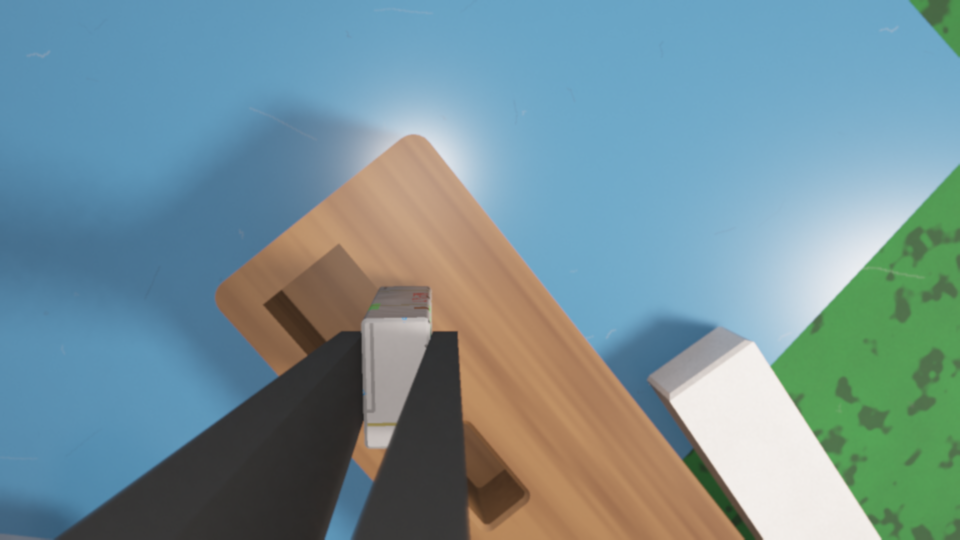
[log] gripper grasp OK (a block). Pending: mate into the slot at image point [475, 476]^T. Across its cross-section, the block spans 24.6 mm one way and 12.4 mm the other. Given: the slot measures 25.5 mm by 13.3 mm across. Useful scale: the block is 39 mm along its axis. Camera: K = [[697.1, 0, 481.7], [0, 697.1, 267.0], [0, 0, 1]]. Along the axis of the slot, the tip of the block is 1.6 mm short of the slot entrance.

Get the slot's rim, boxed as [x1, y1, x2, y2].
[422, 422, 527, 529]
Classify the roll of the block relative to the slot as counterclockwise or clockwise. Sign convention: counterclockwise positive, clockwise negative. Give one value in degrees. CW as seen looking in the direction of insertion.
-38
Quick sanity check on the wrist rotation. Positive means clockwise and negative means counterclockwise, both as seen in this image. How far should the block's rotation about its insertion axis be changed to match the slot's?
-38°
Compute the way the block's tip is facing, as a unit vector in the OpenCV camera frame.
[-0.07, -0.13, 0.99]
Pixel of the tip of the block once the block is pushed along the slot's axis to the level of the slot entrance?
[405, 335]
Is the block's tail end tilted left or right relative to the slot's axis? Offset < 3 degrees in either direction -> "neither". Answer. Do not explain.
neither
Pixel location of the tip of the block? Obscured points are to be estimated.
[405, 336]
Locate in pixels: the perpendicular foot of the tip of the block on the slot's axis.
[476, 479]
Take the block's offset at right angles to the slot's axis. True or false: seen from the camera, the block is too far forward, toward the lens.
True
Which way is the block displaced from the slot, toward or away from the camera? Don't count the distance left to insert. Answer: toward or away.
toward
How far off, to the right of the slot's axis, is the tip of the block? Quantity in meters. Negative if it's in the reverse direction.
-0.013
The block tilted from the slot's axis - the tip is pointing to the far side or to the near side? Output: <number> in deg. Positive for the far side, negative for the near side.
1
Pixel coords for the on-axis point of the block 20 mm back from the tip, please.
[401, 358]
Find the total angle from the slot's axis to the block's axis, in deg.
2
